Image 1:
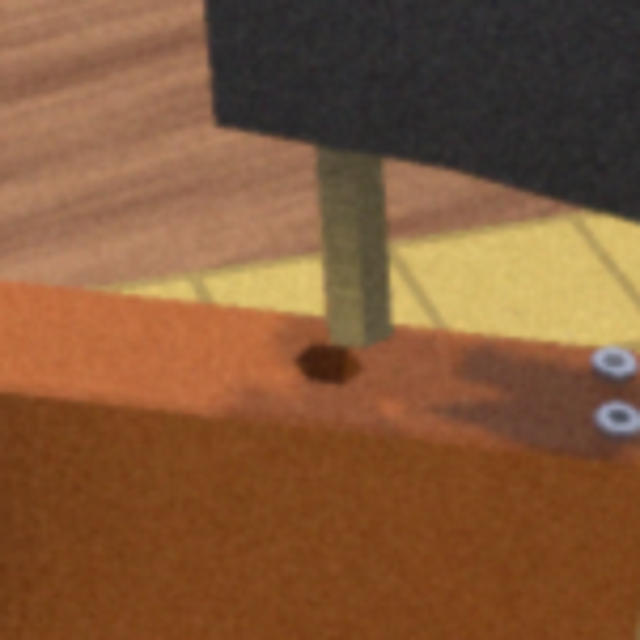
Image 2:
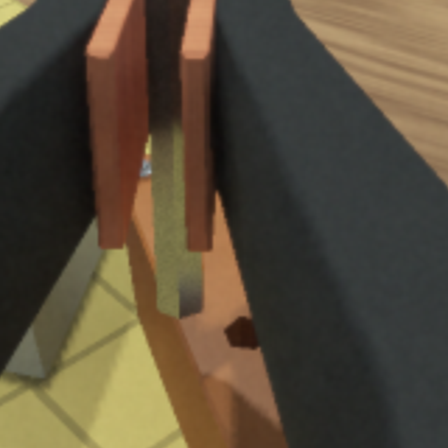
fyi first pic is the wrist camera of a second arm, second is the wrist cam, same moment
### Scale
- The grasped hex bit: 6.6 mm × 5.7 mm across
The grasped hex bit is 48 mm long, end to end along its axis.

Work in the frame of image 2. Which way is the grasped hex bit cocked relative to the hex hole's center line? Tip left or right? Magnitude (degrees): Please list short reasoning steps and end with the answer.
Tip at (181, 306)
30 mm back along its center line: (174, 96)
If it were straight, that would be at (160, 119)
The difference has a component of 14.0 px right
At about 8.9 px/mm, that's 14.0 / 8.9 = 1.6 mm
Its tail end leans asin(1.6 / 30) = 3° that way, so its tip points left
Final answer: 3° left

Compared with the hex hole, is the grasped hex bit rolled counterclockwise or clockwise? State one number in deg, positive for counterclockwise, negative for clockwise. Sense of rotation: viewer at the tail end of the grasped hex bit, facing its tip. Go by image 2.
-19

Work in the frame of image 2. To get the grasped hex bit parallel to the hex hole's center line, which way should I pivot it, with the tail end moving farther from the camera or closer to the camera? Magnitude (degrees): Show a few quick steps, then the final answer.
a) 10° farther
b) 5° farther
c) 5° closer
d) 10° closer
If it were straight, the grasped hex bit would be seen about 44° from end-on
It's seen about 54° from end-on
Its tail end leans 54 - 44 = 10° farther from the camera, so its tip points closer to the camera
Final answer: d

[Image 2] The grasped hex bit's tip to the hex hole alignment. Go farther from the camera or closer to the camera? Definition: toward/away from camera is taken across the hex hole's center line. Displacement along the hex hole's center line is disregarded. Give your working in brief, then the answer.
Image 2: tip at (181, 306), hex hole at (247, 332)
Image 1: tip at (359, 333), hex hole at (328, 364)
Let g be the gap along the axis, d the offset away from image 2's camera, and s the offset to the right in image 2
s ≈ -8.4 mm
In image 2 it looks 3.9 mm out along the axis: 0.67 g + 0.74 d + 0.03 s = 3.9
In image 1 it looks 2.5 mm across the axis (right is positive): -0.98 d + 0.22 s = 2.5
Solving: g = 11.1 mm, d = -4.4 mm
Final answer: Farther
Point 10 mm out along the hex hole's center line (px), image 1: (338, 280)
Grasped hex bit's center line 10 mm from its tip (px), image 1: (353, 236)
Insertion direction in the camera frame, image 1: [-0.04, 0.86, 0.52]
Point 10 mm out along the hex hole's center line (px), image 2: (244, 283)
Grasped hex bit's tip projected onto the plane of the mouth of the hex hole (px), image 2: (188, 360)
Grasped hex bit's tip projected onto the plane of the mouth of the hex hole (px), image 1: (347, 428)

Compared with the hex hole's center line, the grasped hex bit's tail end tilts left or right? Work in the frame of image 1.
Left
